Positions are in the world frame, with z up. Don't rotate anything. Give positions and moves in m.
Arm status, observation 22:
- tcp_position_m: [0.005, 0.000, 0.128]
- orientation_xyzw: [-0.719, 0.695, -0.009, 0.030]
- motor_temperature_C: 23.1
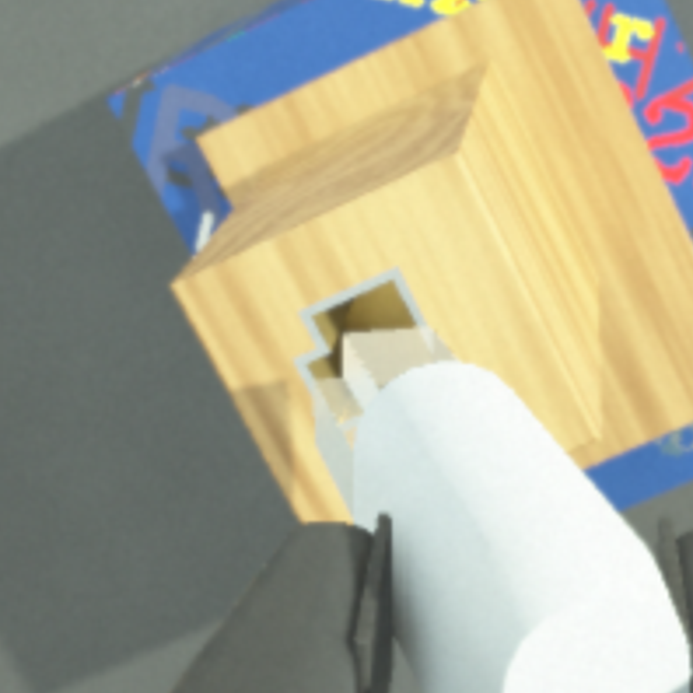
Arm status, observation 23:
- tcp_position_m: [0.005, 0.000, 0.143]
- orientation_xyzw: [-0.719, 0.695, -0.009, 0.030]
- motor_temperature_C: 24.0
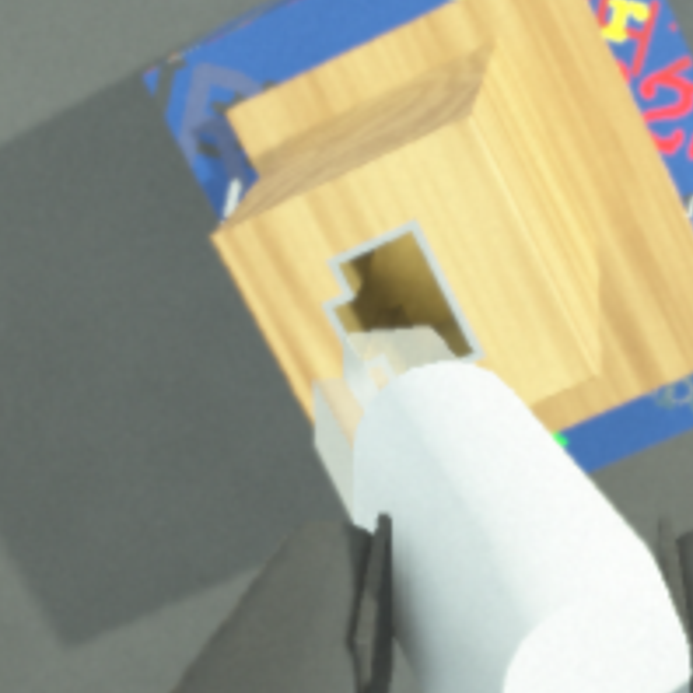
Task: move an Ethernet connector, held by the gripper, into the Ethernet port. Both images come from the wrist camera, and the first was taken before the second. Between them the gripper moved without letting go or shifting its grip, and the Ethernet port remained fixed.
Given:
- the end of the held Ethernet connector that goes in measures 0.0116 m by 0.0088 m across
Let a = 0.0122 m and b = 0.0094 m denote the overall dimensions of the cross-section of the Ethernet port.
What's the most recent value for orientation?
[-0.719, 0.695, -0.009, 0.030]
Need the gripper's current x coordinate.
0.005 m
